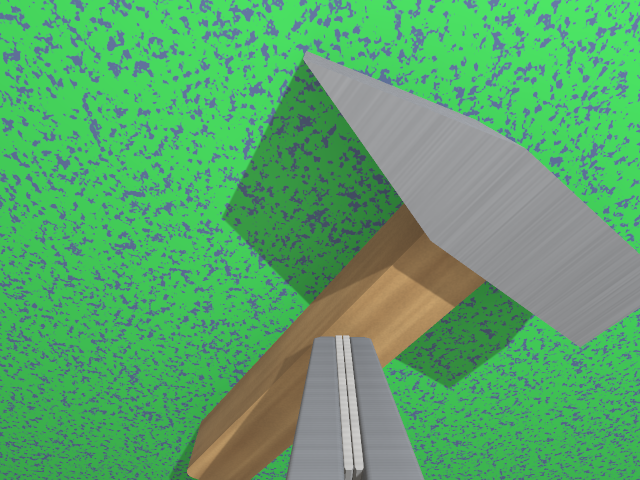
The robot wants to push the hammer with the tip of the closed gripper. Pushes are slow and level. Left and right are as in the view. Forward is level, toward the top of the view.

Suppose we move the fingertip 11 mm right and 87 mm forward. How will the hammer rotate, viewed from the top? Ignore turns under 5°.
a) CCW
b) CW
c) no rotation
b

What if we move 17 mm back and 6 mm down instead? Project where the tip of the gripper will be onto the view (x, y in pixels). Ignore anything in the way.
(339, 365)

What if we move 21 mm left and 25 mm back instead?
(283, 394)

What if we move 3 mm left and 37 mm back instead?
(331, 415)
